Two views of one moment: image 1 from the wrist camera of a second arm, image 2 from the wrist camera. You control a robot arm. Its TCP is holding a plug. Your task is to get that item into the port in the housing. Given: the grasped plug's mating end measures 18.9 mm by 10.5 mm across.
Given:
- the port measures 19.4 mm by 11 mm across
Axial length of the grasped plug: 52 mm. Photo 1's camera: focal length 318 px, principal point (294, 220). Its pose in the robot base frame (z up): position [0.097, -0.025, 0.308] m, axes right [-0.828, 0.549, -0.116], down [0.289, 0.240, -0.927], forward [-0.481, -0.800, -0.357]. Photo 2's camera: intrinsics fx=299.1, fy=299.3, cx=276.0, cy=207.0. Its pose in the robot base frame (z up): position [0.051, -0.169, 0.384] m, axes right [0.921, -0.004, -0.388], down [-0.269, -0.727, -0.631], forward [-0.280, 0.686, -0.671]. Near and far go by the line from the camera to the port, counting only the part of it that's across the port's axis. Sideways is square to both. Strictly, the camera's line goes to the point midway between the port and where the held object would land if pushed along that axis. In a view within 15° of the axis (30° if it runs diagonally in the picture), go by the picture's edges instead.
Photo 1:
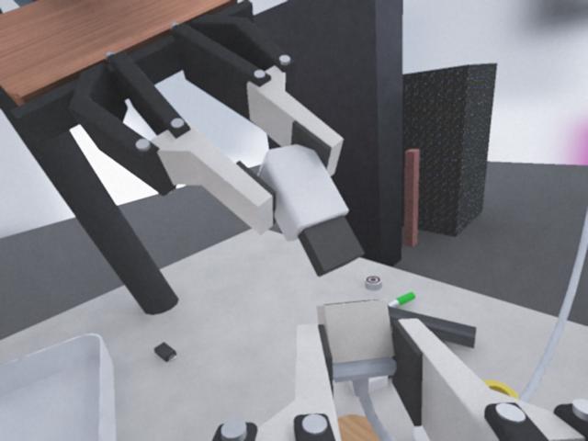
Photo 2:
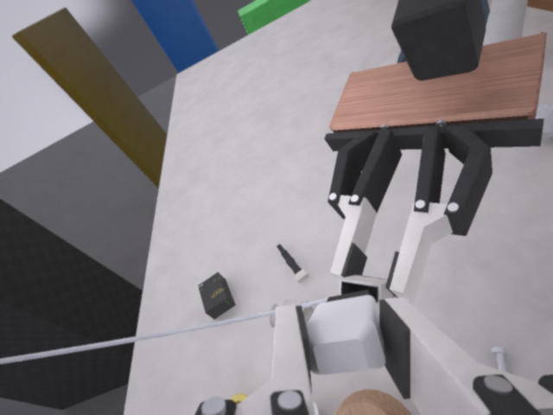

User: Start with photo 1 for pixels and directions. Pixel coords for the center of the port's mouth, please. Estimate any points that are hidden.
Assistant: (349, 302)
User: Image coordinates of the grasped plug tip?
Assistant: (339, 267)
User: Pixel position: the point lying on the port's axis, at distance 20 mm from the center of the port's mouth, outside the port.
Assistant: (342, 246)
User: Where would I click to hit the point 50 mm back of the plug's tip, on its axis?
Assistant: (281, 157)
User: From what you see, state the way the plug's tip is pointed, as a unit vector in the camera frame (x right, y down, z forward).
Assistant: [0.43, 0.86, -0.26]
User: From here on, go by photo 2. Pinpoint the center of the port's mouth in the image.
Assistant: (358, 295)
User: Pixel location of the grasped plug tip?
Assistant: (351, 304)
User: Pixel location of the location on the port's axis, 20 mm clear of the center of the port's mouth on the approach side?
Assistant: (341, 301)
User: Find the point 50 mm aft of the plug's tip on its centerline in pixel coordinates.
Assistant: (340, 354)
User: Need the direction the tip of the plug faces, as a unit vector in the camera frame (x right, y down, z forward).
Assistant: [0.30, 0.00, 0.95]
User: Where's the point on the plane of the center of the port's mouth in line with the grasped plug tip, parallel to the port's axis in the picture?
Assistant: (361, 300)
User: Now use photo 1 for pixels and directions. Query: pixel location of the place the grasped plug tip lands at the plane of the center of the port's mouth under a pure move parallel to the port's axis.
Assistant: (343, 302)
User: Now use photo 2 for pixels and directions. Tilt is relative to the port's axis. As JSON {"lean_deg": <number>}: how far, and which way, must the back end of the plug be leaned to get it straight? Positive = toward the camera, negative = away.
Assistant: {"lean_deg": -16}
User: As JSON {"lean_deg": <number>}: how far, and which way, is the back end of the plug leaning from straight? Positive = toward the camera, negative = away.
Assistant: {"lean_deg": 16}
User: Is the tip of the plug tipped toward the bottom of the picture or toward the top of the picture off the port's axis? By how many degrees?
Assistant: up, 14°
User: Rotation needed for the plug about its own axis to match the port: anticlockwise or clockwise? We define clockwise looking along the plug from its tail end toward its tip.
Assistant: clockwise
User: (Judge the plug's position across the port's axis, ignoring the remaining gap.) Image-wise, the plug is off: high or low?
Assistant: Low
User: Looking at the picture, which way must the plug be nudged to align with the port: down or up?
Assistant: Up
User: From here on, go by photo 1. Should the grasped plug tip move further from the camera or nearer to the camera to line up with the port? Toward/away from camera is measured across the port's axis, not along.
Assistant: nearer
